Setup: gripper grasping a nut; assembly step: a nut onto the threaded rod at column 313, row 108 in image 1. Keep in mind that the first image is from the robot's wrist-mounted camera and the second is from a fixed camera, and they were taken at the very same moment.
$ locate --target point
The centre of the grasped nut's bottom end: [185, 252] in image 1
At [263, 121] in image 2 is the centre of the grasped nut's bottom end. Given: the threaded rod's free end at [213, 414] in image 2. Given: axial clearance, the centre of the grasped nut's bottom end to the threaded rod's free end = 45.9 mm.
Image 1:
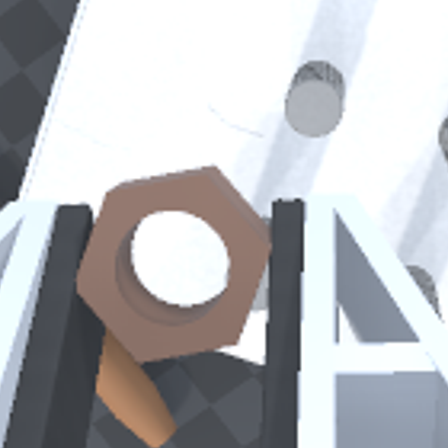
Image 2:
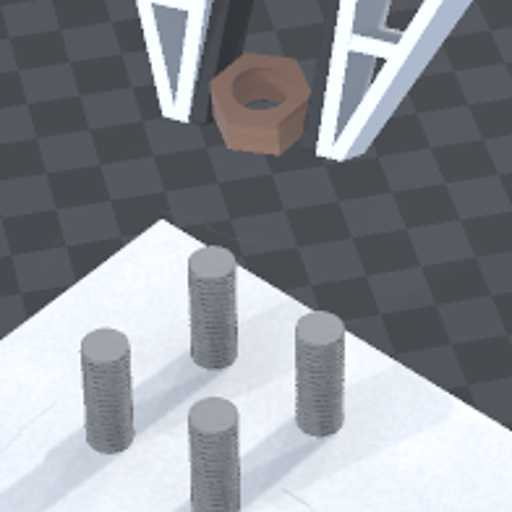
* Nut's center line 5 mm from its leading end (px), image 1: [172, 268]
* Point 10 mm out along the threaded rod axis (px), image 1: [310, 126]
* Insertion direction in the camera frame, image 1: [0.01, -0.12, 0.99]
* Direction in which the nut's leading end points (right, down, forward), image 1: [0.01, -0.02, 1.00]
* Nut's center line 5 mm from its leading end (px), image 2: [261, 88]
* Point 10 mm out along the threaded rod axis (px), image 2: [211, 352]
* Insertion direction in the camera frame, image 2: [0.02, 0.77, 0.64]
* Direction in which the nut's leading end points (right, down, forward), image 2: [0.06, 0.70, 0.71]
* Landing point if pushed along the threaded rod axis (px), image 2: [267, 421]
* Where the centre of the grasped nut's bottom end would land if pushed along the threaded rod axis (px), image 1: [249, 120]
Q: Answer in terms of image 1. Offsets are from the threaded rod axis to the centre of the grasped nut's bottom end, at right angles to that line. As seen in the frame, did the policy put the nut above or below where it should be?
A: Below
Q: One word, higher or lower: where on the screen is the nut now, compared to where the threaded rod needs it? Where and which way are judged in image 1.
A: lower
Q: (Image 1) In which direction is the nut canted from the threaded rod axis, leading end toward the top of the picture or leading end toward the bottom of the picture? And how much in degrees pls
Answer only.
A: 6° down
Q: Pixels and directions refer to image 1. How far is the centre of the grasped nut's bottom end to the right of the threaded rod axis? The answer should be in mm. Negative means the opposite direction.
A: -6
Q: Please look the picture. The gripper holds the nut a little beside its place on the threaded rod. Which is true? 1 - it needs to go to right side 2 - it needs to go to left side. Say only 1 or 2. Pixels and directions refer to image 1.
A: 1
